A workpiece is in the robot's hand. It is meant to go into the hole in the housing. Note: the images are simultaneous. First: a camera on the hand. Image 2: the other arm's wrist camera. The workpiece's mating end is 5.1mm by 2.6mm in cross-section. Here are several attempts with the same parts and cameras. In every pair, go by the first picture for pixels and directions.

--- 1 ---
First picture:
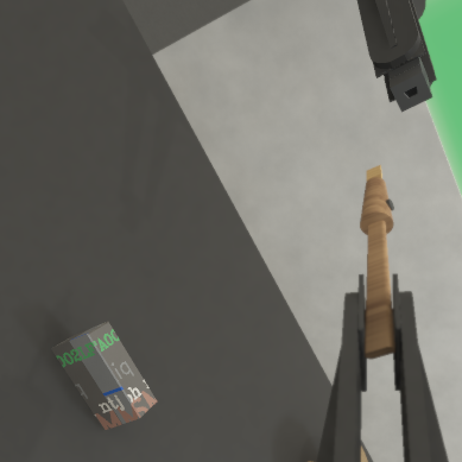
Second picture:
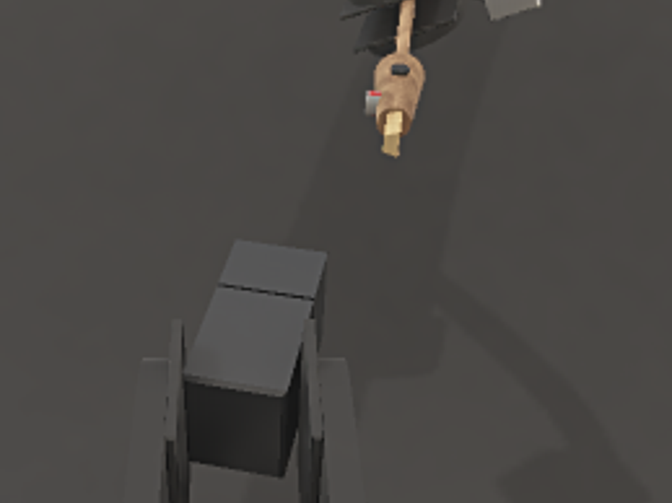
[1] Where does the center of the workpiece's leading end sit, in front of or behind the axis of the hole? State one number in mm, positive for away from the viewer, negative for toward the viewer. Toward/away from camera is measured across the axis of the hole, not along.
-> -2.2
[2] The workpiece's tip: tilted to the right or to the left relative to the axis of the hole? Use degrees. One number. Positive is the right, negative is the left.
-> 1
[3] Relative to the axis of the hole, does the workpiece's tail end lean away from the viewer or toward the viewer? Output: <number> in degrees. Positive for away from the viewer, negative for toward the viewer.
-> 5
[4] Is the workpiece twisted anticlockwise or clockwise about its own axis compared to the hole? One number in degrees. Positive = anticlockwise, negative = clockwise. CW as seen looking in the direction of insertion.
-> 0
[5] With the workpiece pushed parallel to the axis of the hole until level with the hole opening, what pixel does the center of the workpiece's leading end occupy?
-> (372, 92)

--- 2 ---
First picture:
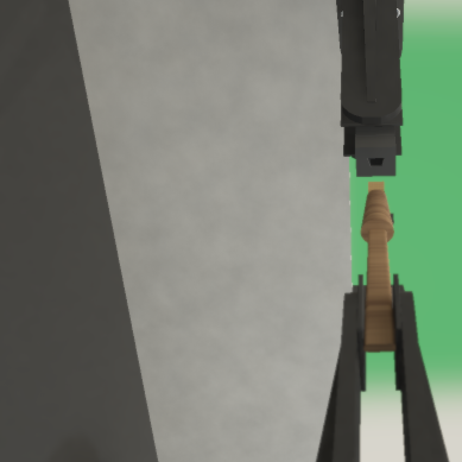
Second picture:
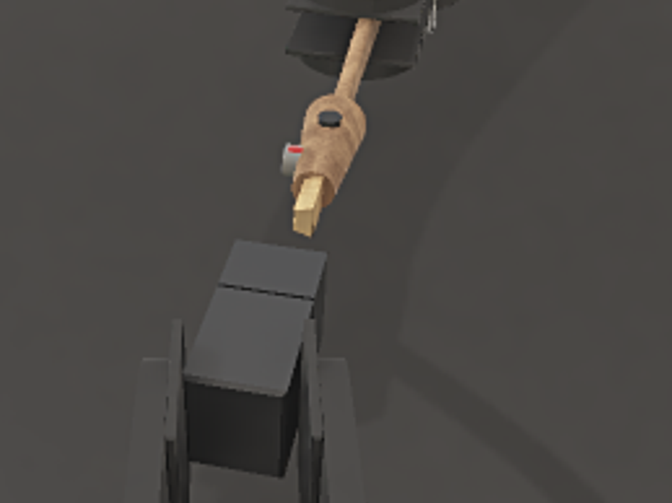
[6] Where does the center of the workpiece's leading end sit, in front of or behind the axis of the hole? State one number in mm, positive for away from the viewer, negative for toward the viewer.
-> 0.0
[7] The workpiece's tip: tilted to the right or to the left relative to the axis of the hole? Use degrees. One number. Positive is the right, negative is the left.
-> 0
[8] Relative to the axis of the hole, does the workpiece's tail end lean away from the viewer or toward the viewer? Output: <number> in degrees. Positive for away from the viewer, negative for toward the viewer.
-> 0
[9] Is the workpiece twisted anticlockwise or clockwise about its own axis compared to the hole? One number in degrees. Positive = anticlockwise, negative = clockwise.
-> 0
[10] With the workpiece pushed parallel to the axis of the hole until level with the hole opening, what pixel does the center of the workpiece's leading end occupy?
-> (375, 162)
